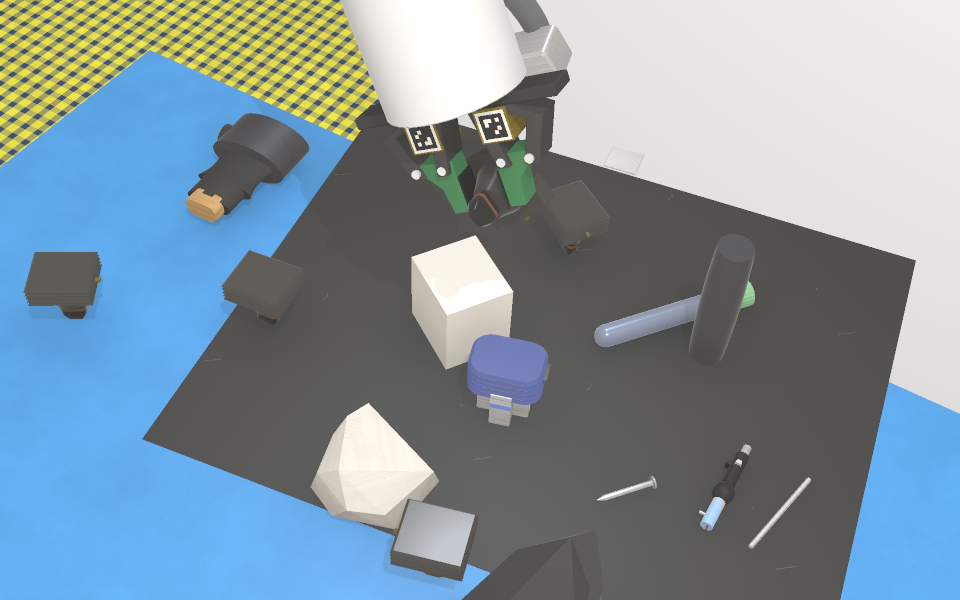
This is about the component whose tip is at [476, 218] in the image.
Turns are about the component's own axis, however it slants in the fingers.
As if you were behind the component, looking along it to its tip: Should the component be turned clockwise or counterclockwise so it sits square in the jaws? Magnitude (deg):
counterclockwise, 17°
